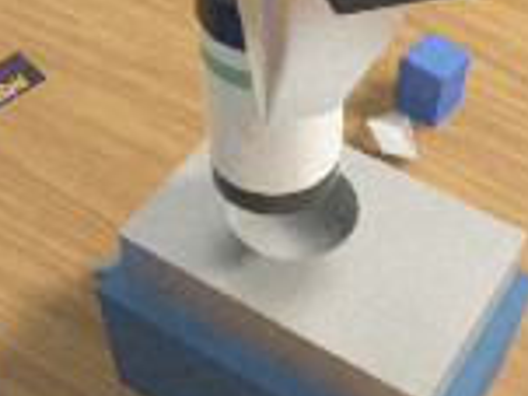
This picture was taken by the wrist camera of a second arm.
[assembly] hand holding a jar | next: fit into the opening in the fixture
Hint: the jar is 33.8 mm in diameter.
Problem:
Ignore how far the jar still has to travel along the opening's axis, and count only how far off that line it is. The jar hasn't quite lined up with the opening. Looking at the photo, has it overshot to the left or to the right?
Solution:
It has overshot to the left.
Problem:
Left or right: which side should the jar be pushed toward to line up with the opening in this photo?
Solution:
right
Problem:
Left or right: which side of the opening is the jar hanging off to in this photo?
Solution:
left
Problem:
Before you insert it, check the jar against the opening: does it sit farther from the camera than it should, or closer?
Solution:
Closer
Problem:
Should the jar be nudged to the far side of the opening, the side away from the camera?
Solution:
Yes
